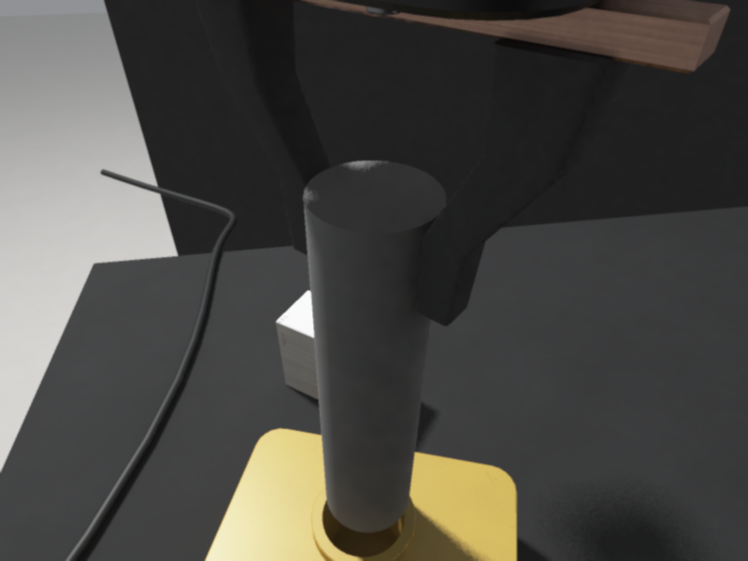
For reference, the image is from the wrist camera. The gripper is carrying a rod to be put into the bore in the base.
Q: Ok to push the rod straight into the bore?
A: Not yet. Move the rod 1.8 mm left and 2.2 mm toward the camera. Then push it straight in.

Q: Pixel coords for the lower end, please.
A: [367, 490]

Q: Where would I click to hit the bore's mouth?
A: [363, 514]

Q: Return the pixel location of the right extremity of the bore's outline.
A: [404, 513]

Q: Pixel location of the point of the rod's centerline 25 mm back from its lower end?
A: [368, 452]

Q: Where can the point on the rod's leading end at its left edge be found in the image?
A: [326, 491]

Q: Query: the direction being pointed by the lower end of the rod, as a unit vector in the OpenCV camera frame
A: [-0.02, 0.77, 0.64]

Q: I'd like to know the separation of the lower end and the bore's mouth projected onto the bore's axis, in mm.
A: 13.4 mm

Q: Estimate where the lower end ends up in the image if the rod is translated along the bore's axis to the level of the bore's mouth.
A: [368, 508]
